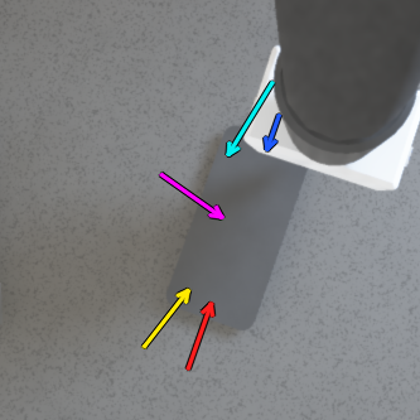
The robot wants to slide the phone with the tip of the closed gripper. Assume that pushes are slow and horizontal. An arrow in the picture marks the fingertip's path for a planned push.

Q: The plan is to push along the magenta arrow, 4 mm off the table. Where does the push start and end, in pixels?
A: From [161, 174] to [221, 216]

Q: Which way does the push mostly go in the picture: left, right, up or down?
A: right

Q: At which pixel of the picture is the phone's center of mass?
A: [239, 226]

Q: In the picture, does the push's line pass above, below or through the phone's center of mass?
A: Through it

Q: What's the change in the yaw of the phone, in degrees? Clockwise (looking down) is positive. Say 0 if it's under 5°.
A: 0
